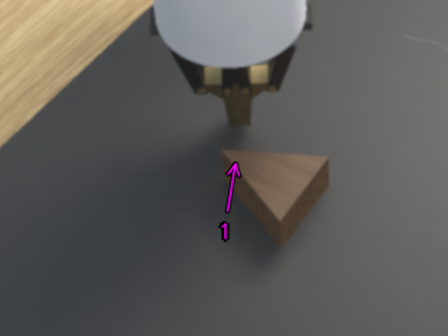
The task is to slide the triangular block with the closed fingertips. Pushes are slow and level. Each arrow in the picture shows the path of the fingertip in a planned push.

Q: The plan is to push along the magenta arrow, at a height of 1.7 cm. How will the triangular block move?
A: It slides, and turns clockwise by about 25° (seen from above).
